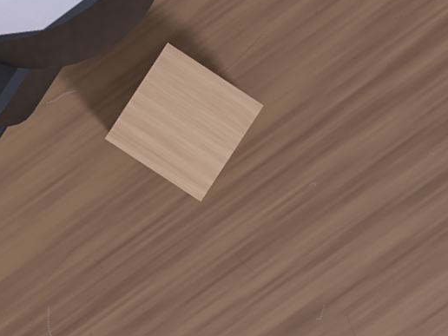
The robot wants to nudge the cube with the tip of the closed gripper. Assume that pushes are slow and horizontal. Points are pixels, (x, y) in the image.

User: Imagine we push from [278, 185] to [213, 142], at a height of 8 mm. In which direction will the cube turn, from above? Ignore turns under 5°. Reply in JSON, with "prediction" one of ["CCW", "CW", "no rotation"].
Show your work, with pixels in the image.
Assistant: In the image, it goes mostly left.
The center of mass is at [183, 122].
The push's line passes through the center of mass.
Pushing left, through the center of mass, slides it with almost no turn.
Answer: {"prediction": "no rotation"}
